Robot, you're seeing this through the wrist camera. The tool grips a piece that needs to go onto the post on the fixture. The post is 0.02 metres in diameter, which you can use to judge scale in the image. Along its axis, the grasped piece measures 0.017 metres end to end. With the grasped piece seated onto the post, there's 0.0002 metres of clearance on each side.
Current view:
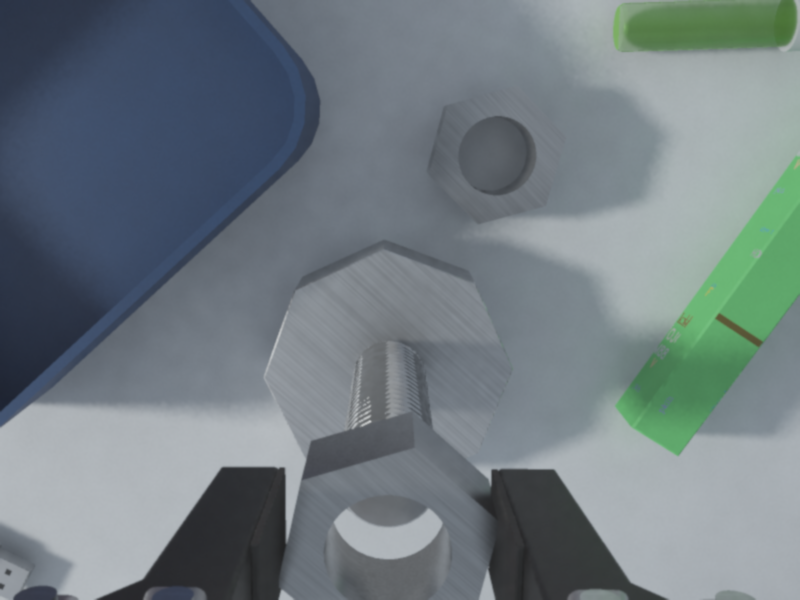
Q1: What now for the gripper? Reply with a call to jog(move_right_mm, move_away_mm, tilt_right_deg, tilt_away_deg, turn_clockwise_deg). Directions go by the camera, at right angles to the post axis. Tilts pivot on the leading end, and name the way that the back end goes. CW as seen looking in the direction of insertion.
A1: jog(-0.1, 0.0, 0, 0, 0)
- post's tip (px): (388, 482)
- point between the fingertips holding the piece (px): (388, 519)
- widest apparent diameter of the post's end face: 95 px
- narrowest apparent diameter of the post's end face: 88 px
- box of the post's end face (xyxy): [340, 437, 435, 526]
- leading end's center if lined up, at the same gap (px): (387, 506)
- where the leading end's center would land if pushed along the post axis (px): (388, 482)
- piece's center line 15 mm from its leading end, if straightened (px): (388, 548)
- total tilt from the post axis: 0 deg
